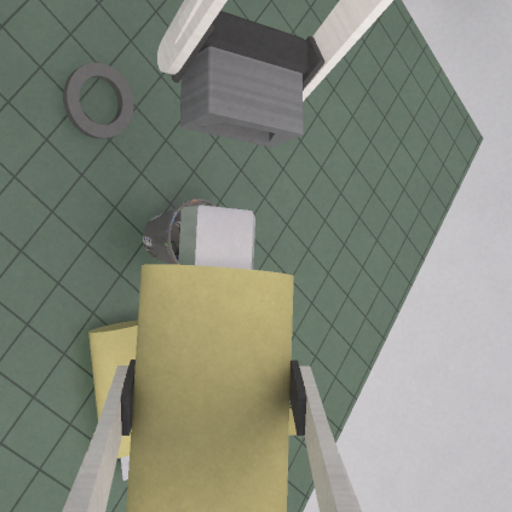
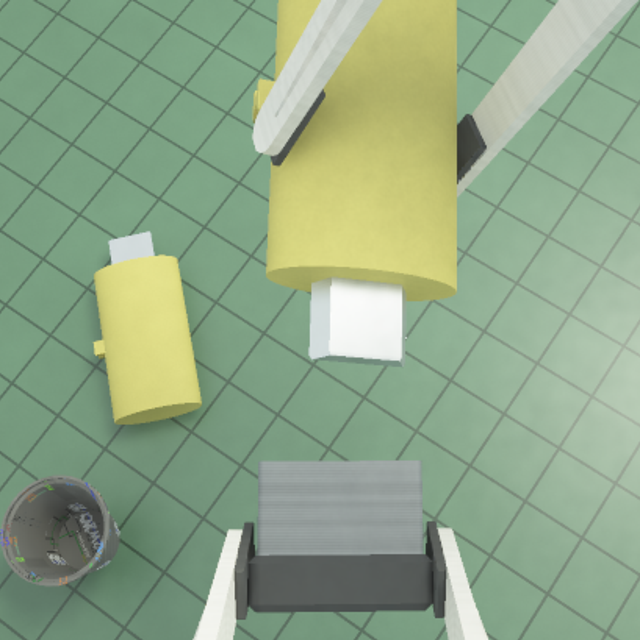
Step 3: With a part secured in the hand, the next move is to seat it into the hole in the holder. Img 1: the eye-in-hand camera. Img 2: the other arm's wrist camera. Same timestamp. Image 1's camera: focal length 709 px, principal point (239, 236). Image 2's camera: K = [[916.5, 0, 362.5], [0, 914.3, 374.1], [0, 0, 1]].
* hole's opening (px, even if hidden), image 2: (340, 464)
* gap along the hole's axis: 19 mm
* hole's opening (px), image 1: (242, 131)
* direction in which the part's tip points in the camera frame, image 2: [-0.02, 0.98, -0.21]

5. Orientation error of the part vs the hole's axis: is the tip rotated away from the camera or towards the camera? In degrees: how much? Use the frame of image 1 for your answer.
1° towards
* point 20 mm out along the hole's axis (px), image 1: (242, 215)

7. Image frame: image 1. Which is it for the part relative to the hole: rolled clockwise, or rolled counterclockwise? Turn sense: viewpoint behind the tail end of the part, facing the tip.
counterclockwise
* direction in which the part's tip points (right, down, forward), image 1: [0.04, -0.99, 0.15]
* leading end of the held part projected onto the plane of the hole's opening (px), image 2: (362, 465)
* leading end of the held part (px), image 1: (222, 209)
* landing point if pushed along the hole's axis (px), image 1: (222, 131)
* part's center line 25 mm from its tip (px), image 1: (217, 319)
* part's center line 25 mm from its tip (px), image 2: (364, 228)

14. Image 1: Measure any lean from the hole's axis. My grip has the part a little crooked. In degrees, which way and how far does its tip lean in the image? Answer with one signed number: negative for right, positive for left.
-2°

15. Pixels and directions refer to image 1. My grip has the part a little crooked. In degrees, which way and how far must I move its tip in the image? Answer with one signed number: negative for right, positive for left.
2°
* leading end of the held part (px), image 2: (361, 360)
